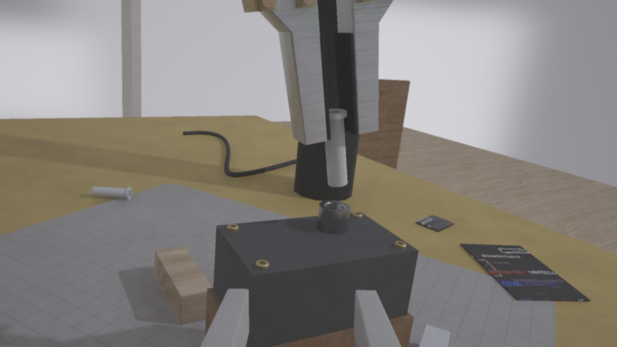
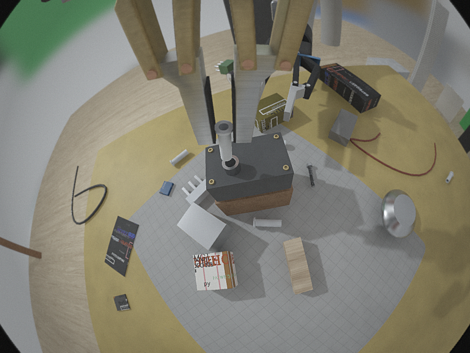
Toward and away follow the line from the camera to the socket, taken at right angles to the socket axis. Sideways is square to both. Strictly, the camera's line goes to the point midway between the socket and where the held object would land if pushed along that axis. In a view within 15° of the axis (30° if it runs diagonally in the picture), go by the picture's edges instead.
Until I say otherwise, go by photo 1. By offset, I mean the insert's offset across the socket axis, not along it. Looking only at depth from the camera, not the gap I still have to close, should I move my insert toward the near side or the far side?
Toward the near side.
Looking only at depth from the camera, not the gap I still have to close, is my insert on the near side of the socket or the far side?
It's on the far side.
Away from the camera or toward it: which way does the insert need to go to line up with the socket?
toward
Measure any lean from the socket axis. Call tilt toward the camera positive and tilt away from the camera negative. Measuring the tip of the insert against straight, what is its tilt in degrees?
-4.6°
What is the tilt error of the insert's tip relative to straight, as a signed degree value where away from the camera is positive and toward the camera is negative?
+4.6°
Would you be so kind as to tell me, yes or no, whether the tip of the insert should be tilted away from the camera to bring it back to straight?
No
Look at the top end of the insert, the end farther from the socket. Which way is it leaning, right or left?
Left
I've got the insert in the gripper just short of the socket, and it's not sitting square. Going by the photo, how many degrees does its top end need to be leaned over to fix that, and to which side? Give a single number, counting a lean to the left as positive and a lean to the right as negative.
-10.0°
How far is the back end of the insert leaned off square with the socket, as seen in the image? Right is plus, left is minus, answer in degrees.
-10.0°
